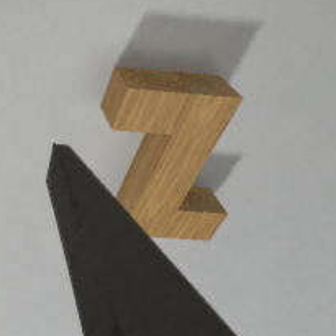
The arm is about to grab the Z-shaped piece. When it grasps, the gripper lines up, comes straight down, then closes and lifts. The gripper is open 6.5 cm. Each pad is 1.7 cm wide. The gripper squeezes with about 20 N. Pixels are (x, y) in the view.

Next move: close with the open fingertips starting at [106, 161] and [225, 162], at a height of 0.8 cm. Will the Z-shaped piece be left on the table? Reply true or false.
false
